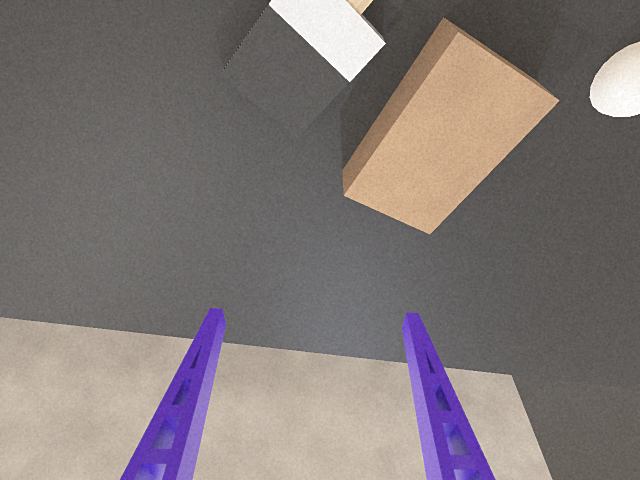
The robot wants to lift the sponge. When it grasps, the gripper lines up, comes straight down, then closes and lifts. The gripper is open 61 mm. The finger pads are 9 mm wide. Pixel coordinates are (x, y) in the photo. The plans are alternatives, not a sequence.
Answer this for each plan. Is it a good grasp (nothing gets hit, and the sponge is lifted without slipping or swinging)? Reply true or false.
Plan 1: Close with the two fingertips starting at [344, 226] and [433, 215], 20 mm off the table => false
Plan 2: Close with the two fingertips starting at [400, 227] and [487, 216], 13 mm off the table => false
